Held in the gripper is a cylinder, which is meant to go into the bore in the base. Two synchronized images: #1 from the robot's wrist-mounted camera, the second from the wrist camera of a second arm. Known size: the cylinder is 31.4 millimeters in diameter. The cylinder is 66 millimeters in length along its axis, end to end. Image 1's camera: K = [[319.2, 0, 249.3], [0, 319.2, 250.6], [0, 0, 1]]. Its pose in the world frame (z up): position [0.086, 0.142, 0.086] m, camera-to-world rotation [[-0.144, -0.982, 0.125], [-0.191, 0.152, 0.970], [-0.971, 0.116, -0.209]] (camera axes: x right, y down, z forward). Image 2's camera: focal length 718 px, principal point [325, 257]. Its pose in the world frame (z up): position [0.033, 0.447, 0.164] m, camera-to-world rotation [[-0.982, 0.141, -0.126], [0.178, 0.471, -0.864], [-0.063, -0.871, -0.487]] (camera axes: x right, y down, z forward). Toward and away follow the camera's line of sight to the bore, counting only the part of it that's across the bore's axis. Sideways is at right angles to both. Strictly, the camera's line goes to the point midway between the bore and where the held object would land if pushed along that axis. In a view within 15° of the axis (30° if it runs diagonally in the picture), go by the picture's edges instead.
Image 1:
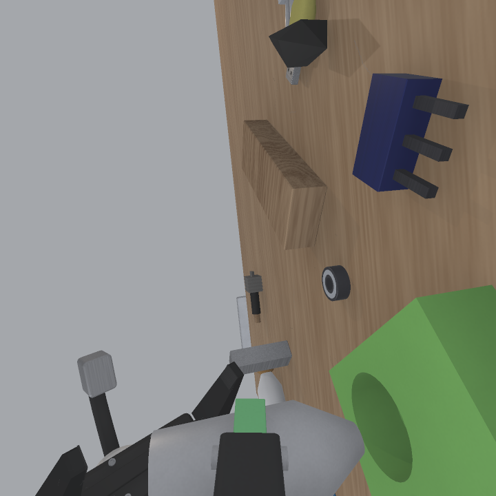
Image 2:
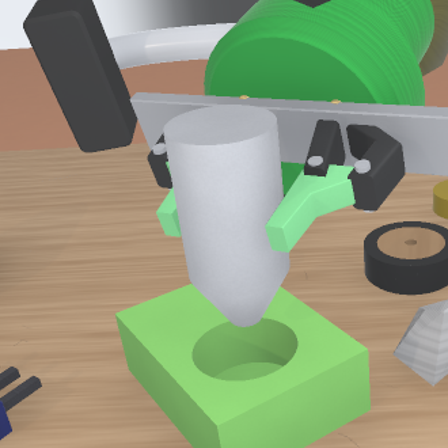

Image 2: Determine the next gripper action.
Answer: Move the cylinder 1.7 mm to the left and 2.3 mm nearer to the camera. Then slide it straight in.

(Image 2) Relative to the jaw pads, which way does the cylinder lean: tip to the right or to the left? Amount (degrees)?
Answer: 2.4 deg left
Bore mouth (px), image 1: [377, 423]
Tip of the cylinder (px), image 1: [356, 438]
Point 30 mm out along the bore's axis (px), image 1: [298, 444]
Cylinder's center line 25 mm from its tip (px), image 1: [286, 455]
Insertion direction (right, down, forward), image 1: [0.97, -0.12, 0.21]
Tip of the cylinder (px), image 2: [246, 317]
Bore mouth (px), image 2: [245, 347]
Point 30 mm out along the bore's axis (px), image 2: [233, 268]
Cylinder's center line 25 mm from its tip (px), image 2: [237, 251]
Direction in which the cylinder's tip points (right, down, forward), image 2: [0.05, 0.86, 0.51]
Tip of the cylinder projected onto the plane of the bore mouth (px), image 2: [249, 342]
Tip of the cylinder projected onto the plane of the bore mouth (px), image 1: [382, 431]

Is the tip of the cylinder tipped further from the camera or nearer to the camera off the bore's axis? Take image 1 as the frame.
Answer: Nearer

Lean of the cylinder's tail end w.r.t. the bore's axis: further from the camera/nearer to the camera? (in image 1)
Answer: Further
